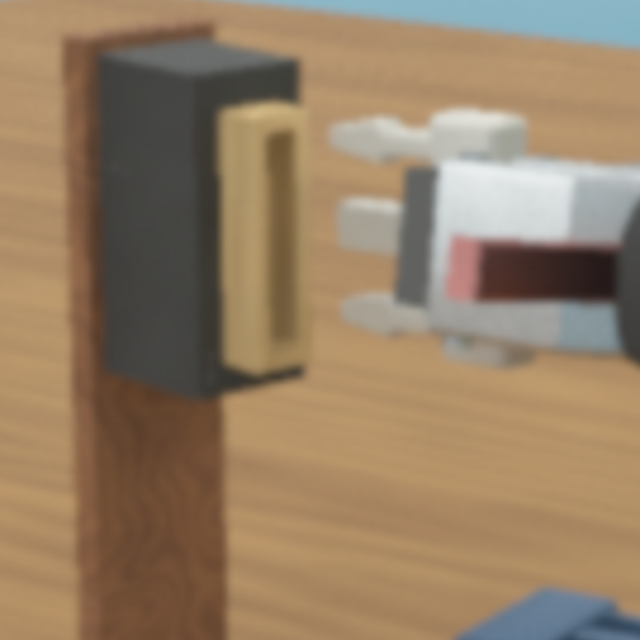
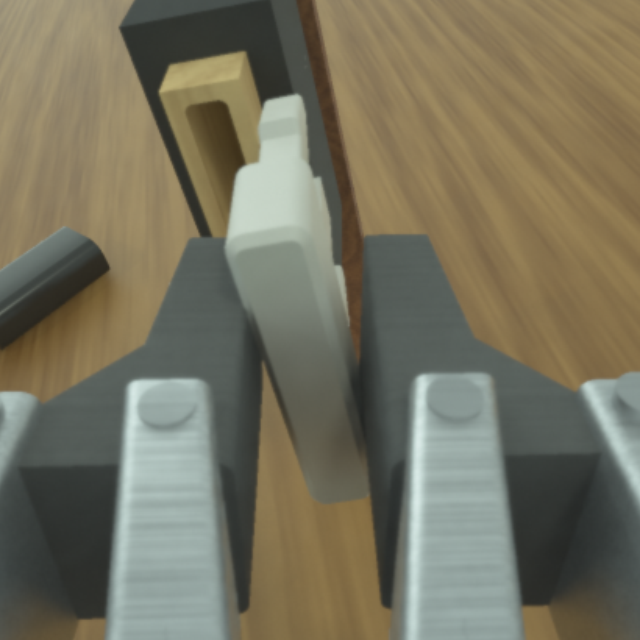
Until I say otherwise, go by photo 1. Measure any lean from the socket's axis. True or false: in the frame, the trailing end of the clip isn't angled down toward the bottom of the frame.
True
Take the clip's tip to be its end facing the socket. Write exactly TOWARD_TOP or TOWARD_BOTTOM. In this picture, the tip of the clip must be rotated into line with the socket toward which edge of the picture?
TOWARD_TOP
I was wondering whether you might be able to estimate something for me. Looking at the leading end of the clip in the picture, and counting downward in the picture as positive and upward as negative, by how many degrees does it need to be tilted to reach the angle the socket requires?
-5°
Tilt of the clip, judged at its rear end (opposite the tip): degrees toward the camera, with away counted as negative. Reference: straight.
-2°
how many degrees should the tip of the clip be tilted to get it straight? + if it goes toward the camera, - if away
-2°
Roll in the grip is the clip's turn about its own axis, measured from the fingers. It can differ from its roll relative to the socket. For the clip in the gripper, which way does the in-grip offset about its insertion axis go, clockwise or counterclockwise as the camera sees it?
counterclockwise
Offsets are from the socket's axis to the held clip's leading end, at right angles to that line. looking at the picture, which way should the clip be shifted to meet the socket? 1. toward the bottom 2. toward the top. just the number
1
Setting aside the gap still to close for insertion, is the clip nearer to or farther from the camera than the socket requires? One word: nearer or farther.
farther
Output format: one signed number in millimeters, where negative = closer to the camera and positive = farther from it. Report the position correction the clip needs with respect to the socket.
-10
